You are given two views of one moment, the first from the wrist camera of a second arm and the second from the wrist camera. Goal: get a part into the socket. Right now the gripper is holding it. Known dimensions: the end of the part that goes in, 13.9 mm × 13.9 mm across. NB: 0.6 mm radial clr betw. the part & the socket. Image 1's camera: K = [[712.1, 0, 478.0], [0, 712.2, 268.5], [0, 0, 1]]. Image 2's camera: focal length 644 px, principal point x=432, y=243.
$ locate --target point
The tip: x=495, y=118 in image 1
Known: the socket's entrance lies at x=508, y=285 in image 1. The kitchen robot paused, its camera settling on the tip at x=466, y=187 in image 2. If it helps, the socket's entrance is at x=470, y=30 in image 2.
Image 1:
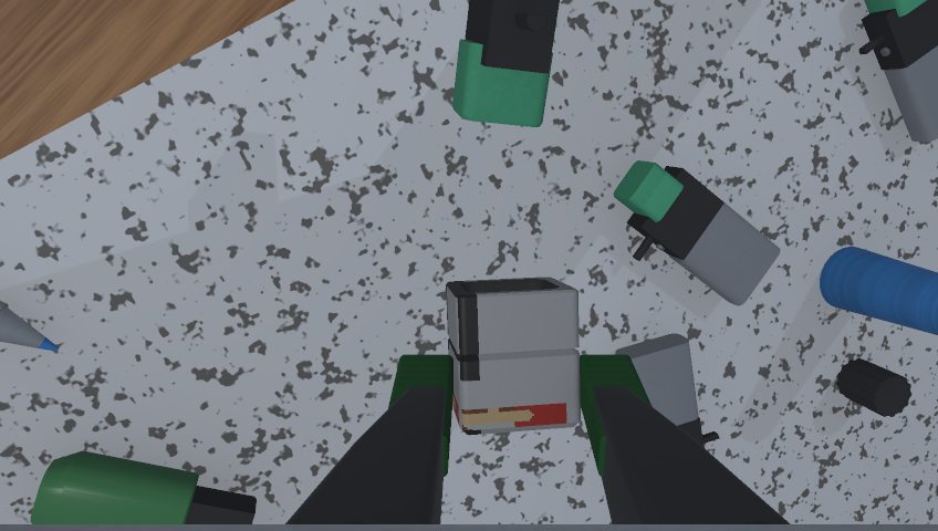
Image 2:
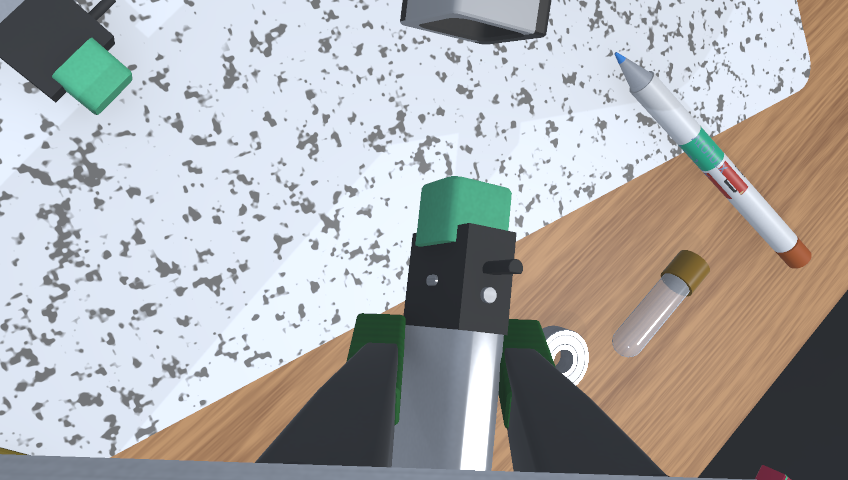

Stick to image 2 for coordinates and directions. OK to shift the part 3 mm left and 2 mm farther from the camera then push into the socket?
No. Tilt the part's rear end 16 deg farther from the camera, pivoting on its tip. Roll it 3 deg clockwise, as seen from its rear end. Then make that move, and slide it straight in.

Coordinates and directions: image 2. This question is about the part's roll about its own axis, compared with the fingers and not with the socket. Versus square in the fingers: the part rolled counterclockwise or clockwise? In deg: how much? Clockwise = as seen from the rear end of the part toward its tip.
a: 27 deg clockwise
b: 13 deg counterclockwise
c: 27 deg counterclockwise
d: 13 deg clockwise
a

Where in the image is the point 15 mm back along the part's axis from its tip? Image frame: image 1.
x=507, y=26

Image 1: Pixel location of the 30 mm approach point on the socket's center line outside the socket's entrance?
x=503, y=116

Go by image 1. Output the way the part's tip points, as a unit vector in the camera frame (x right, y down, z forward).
[-0.12, 0.94, 0.33]

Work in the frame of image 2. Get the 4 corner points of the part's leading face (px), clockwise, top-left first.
x=420, y=185, x=454, y=174, x=514, y=189, x=476, y=198

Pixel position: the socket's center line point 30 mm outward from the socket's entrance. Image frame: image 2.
x=449, y=188

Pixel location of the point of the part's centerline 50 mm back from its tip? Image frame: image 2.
x=439, y=454

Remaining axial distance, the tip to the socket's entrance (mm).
29 mm

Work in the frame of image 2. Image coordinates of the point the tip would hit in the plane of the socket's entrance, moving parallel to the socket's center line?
x=487, y=31

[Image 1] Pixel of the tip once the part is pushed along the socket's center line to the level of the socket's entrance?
x=500, y=287
